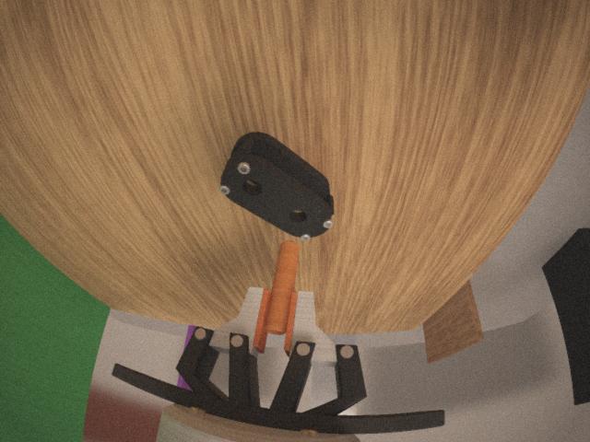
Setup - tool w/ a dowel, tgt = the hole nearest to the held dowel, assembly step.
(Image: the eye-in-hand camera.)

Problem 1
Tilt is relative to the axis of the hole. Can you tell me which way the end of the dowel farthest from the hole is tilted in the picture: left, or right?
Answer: Left
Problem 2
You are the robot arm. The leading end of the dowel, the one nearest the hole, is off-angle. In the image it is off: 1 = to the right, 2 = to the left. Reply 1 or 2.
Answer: 1
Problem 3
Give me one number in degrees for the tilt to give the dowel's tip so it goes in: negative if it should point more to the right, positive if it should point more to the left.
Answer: +3.7°
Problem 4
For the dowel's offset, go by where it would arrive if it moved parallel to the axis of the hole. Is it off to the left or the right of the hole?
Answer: left
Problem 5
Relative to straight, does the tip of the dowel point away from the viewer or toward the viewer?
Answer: away
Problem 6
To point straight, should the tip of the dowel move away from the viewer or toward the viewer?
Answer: toward
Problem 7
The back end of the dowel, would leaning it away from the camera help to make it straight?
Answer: Yes
